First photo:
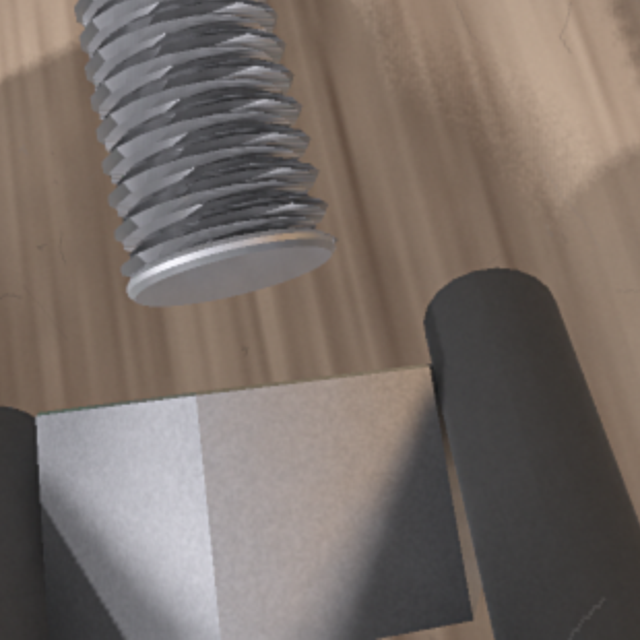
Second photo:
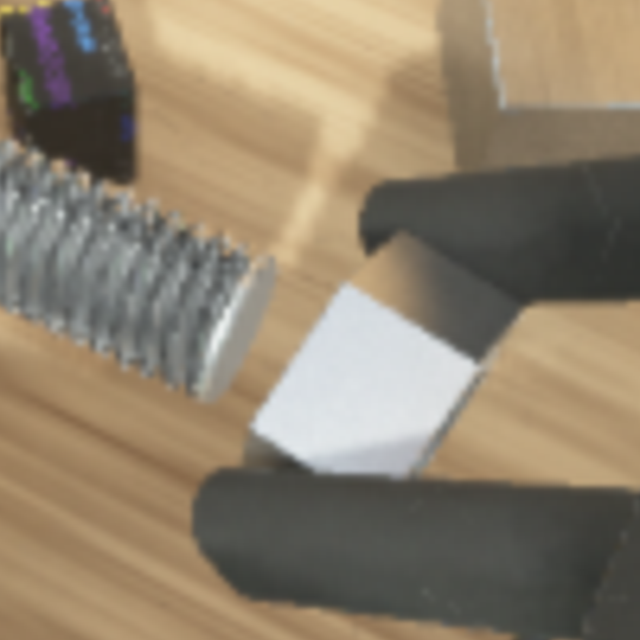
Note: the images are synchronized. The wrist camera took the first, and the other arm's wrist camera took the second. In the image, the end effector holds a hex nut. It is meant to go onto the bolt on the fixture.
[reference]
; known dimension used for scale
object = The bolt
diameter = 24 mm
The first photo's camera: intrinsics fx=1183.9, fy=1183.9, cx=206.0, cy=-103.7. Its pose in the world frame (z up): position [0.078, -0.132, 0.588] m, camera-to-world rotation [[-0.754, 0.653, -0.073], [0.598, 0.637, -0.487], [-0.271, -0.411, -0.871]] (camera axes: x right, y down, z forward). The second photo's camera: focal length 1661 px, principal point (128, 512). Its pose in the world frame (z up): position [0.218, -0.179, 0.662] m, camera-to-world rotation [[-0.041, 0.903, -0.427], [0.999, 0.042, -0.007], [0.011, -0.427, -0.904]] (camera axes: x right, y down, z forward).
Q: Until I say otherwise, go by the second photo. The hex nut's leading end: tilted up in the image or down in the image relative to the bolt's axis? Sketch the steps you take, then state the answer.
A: Leading end at (312, 364)
20 mm back along its center line: (433, 441)
If it were straight, that would be at (443, 423)
The difference has a component of 20.5 px down in the image
At about 7.26 px/mm, that's 20.5 / 7.26 = 2.8 mm
Its tail end leans asin(2.8 / 20) = 8° that way, so its leading end points up in the image
=> up
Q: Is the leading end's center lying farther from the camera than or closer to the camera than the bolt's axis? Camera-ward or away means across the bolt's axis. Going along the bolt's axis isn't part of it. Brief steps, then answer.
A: The second photo: leading end at (312, 364), bolt at (243, 332)
The first photo: leading end at (251, 386), bolt at (234, 277)
Let g be the gap along the axis, d the offset away from the second photo's camera, and s the offset downward in the second photo
s ≈ 0.0 mm
In the second photo it looks 10.7 mm out along the axis: 0.98 g + 0.17 d = 10.7
In the first photo it looks -0.7 mm across the axis (right is positive): 0.68 d - 0.73 s = -0.7
Solving: g = 11.1 mm, d = -1.0 mm
=> closer
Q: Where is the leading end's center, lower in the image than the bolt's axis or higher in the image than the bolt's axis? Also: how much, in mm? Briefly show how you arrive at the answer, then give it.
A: Leading end at (312, 364), bolt at (243, 332)
Gap along the axis ≈ 11.1 mm
Pushed straight on, it lands at (242, 332)
Its miss has a component of 0.0 px down in the image
Scale that way ≈ 7.08 px/mm
Offset = 0.0 / 7.08 = 0.0 mm
=> 0.0 mm
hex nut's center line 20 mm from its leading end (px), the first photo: (278, 609)
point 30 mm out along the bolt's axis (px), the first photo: (304, 592)
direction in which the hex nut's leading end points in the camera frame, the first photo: [-0.11, -0.91, 0.39]
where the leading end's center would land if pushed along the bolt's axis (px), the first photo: (227, 278)
